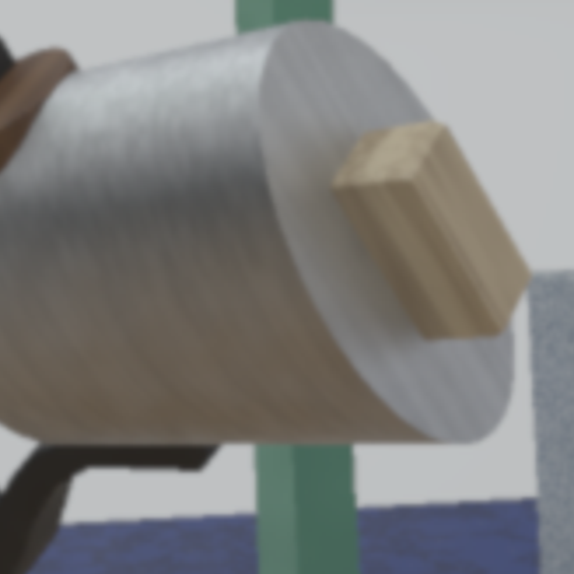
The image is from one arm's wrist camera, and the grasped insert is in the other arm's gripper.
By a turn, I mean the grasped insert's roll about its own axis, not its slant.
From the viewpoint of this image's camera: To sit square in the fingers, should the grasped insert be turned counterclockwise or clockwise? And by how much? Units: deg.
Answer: 4° clockwise
